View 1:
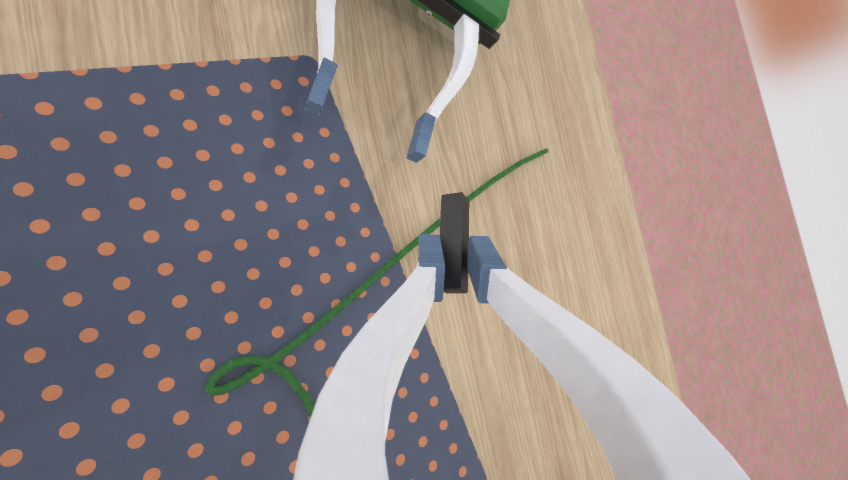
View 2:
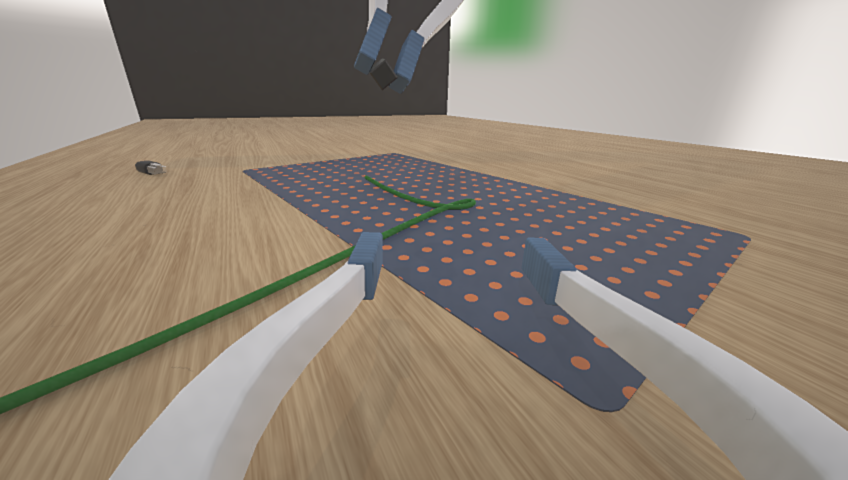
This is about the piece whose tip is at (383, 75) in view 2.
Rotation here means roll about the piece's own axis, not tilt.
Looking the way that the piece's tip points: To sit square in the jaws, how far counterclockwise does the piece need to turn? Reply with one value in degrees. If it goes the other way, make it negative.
-26

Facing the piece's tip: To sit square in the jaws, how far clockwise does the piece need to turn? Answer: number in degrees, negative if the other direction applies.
-26

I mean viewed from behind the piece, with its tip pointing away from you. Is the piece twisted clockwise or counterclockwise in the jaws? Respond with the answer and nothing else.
Counterclockwise
